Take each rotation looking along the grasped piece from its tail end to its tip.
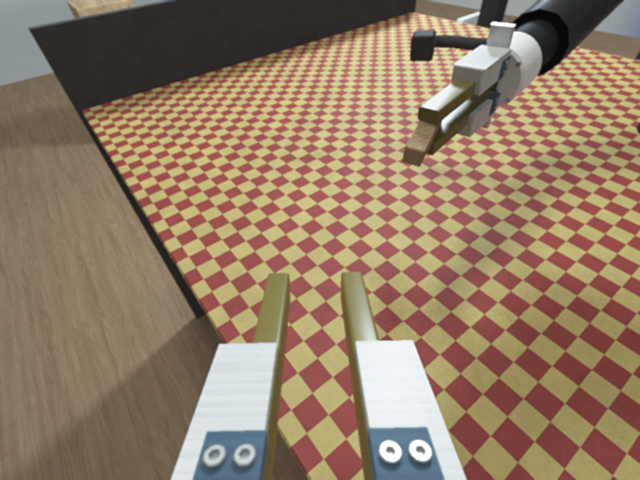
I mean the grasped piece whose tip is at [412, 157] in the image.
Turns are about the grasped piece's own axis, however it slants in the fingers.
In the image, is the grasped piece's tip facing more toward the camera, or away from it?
Toward
